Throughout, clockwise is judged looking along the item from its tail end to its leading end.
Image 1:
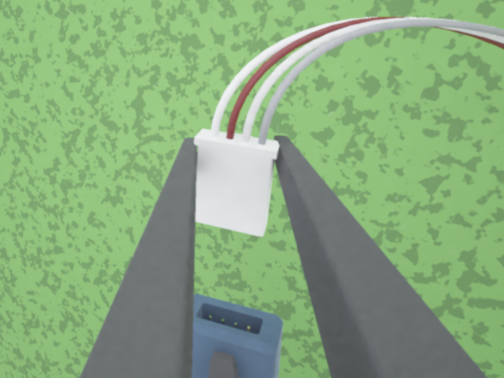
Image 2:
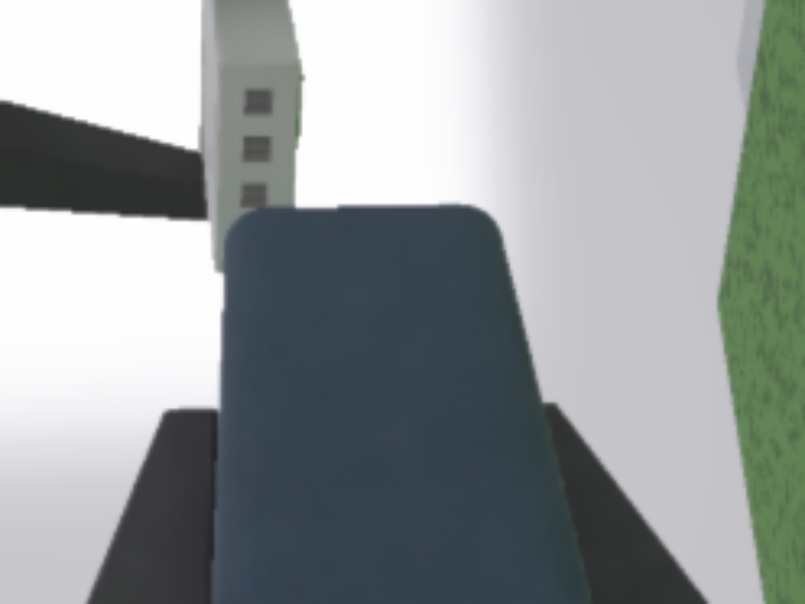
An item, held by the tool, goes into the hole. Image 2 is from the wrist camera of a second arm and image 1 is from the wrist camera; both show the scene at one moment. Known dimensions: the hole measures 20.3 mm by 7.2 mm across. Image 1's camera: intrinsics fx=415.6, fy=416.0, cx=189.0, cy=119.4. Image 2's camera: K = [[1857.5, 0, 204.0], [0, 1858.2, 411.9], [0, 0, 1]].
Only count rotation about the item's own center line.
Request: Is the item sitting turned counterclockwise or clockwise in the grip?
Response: clockwise
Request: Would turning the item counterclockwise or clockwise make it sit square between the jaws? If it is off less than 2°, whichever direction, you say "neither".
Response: counterclockwise
